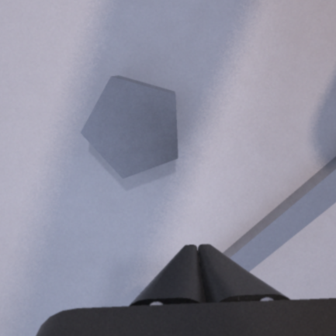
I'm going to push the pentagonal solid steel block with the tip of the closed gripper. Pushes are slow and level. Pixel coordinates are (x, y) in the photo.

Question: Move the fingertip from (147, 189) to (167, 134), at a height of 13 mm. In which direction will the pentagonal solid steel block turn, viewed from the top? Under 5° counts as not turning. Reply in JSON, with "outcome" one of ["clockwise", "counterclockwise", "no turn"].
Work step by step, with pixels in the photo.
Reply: In the photo, it goes mostly up.
The center of mass is at (136, 125).
The push's line passes right of the center of mass.
Pushing up, right of the center of mass, turns it counterclockwise.
Answer: {"outcome": "counterclockwise"}
